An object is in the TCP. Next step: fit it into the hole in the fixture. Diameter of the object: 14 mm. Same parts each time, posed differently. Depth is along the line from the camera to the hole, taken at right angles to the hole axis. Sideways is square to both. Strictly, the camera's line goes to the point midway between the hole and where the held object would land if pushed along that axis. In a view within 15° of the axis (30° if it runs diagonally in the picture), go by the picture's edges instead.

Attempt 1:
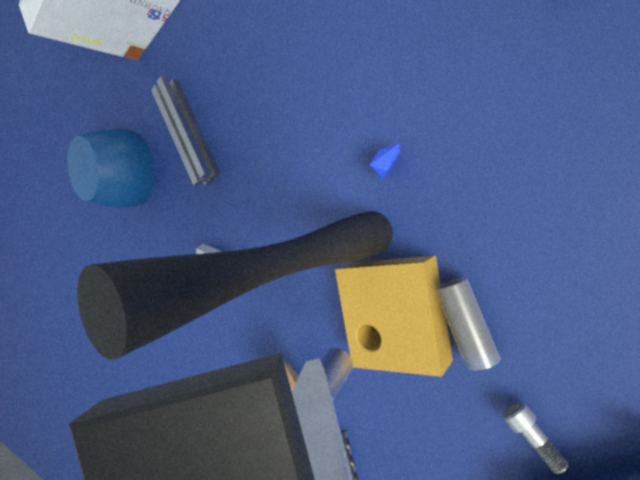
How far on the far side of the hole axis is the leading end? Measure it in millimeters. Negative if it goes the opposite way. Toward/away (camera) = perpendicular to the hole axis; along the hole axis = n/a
2
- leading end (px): x=339, y=360

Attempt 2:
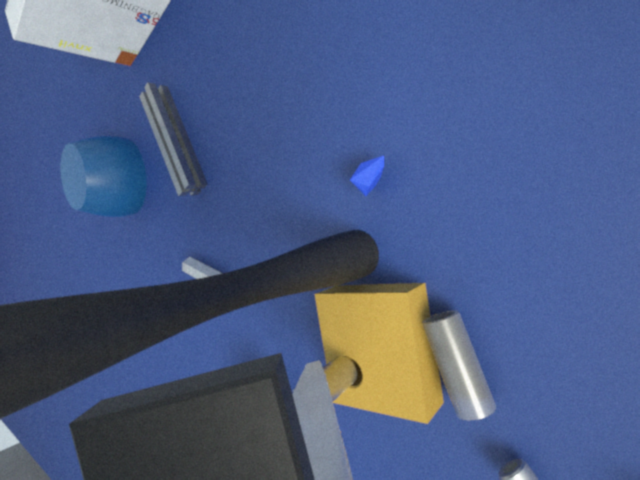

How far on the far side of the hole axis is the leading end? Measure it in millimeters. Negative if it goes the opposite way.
1

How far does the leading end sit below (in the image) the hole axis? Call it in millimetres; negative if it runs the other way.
-2
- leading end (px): x=343, y=370

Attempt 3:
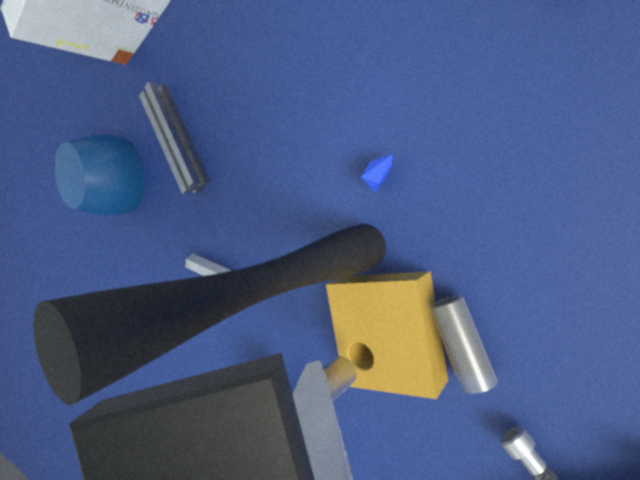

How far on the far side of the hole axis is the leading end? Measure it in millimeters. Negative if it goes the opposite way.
0

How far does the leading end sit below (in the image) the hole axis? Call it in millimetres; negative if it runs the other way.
0
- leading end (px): x=343, y=370

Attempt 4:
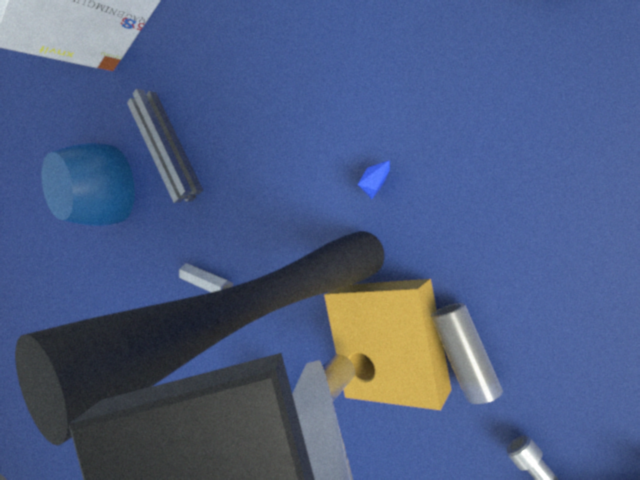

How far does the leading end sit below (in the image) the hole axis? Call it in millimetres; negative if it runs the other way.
-6
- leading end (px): x=341, y=367

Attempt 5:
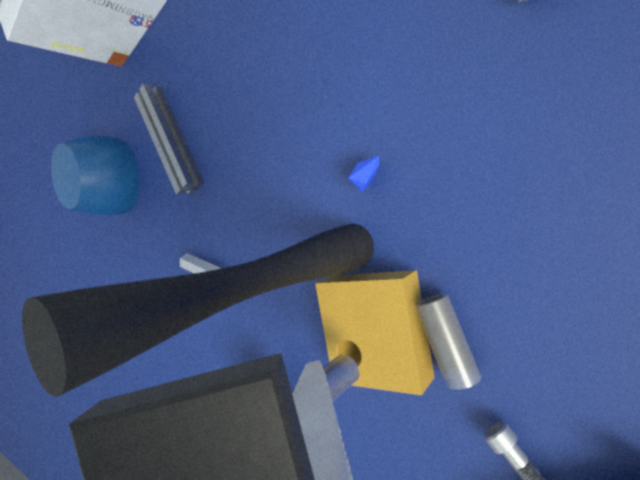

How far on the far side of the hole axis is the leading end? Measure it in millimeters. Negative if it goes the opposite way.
-8
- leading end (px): x=347, y=367

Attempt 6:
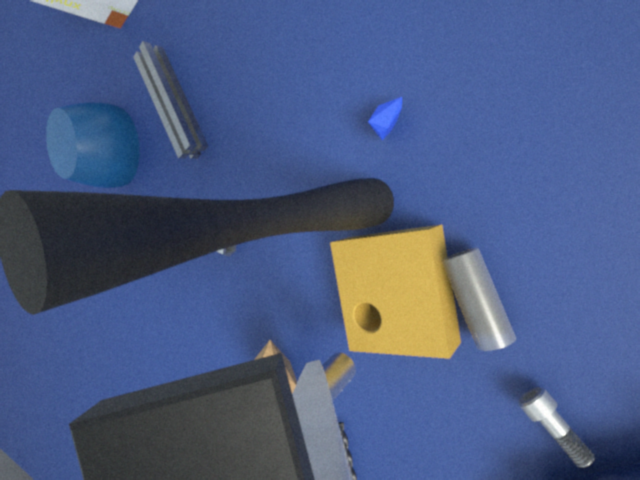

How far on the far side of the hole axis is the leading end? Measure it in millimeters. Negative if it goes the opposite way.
20

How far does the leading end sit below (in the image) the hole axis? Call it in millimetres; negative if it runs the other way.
11
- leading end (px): x=342, y=365

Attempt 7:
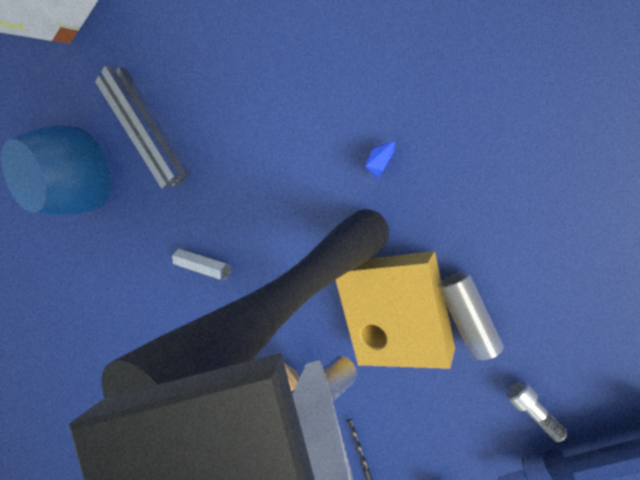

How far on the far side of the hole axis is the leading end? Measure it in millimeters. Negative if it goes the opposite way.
4

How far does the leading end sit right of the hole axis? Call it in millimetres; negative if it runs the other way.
-3
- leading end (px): x=343, y=370

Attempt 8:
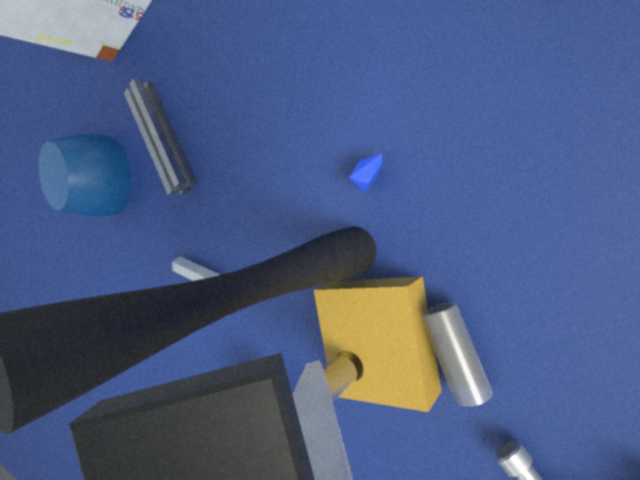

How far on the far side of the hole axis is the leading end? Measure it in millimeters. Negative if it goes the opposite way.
0

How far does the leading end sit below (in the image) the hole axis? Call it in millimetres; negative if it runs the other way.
0
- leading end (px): x=343, y=370
